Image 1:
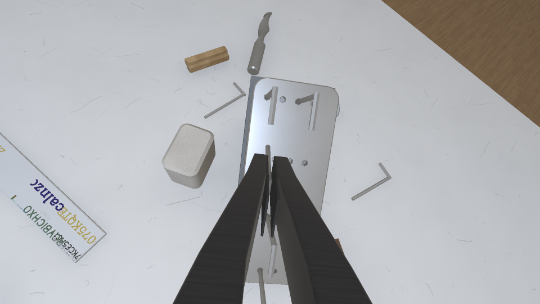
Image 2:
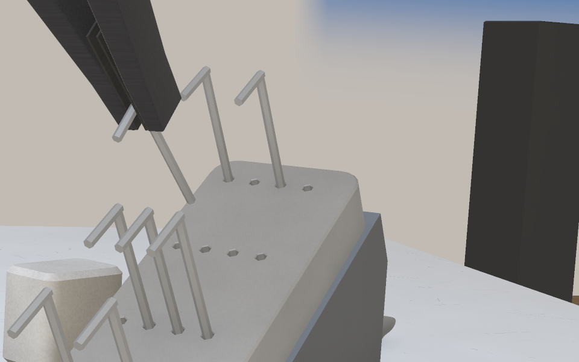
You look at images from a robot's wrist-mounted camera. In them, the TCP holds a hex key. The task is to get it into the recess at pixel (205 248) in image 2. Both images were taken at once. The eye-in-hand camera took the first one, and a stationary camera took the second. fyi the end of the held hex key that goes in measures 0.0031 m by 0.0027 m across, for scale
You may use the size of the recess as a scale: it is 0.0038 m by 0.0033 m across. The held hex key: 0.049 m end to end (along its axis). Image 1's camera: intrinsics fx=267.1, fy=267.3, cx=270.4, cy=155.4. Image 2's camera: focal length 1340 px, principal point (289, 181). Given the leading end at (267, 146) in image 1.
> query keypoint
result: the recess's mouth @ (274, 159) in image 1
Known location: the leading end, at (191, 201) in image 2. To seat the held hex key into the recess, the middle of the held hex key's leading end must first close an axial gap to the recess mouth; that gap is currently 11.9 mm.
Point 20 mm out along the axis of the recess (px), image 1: (278, 164)
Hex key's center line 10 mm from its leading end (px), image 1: (267, 152)
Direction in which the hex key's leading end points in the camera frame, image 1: [-0.02, -0.36, 0.93]
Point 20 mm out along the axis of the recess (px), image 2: (193, 199)
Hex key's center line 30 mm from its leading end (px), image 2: (158, 138)
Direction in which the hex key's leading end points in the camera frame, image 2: [0.29, 0.67, 0.68]
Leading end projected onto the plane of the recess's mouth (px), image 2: (198, 230)
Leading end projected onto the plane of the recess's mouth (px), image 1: (266, 144)

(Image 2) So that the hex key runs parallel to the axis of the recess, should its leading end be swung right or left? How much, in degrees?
Left, 10 deg

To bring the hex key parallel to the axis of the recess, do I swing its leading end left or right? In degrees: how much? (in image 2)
Left, 10 deg

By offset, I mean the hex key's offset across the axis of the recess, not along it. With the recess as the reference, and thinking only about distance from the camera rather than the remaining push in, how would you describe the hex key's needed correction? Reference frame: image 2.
Closer to the camera

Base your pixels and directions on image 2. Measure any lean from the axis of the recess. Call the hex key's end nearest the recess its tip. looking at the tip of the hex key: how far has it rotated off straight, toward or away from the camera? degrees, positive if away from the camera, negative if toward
+10°

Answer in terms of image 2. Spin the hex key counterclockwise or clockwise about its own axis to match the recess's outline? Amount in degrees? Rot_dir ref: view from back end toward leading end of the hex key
Hard to tell from this view: probably between 27 deg clockwise and 15 deg counterclockwise. I'd look again from closer, or from another side.
